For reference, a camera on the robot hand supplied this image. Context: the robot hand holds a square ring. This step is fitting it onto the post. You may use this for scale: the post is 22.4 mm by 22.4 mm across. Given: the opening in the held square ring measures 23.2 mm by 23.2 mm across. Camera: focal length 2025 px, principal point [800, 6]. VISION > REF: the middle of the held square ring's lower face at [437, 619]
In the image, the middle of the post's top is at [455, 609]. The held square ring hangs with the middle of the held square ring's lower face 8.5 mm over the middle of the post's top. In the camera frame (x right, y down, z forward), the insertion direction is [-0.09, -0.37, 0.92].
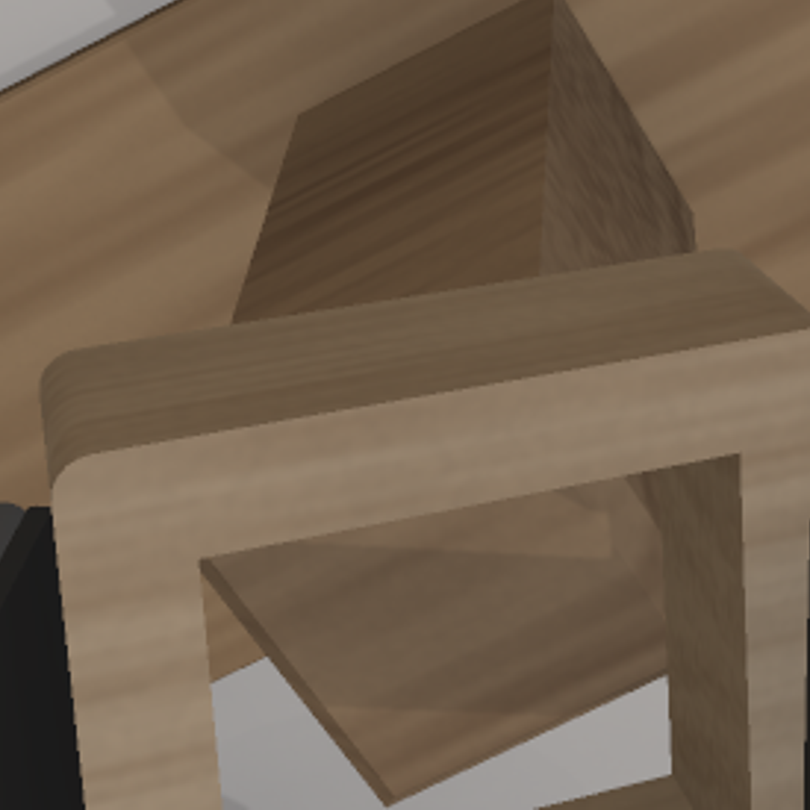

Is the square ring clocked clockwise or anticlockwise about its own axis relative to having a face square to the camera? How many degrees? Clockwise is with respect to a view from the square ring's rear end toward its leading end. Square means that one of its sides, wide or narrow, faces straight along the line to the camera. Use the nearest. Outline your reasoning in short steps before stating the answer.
Across its leading end, its midline runs from [73, 697] to [759, 550]
Square to the camera, that would run from [104, 796] to [740, 458]
So it's rolled about 18° clockwise
So: Clockwise, 18°
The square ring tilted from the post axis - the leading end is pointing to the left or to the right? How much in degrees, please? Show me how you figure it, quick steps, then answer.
Leading end at [437, 619]
10 mm back along its center line: [486, 724]
If it were straight, that would be at [421, 766]
The difference has a component of 60.5 px to the right
At about 22.81 px/mm, that's 60.5 / 22.81 = 2.7 mm
Its rear end leans asin(2.7 / 10) = 16° that way, so its leading end points to the left
So: Left, 16°
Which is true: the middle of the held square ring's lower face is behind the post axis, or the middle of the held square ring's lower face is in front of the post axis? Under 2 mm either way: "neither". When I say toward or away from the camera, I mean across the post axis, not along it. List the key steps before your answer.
Leading end at [437, 619], post at [455, 609]
Gap along the axis ≈ 8.5 mm
Pushed straight on, it lands at [449, 514]
Its miss has a component of 94.2 px toward the viewer
Scale that way ≈ 15.59 px/mm
Offset = 94.2 / 15.59 = 6.0 mm
So: In front
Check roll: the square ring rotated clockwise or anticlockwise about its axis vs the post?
Clockwise
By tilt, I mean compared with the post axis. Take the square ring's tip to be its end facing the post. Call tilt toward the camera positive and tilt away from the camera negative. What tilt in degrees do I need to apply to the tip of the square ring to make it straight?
+12°
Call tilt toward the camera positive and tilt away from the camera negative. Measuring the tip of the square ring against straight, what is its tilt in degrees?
-12°
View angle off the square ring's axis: 30°
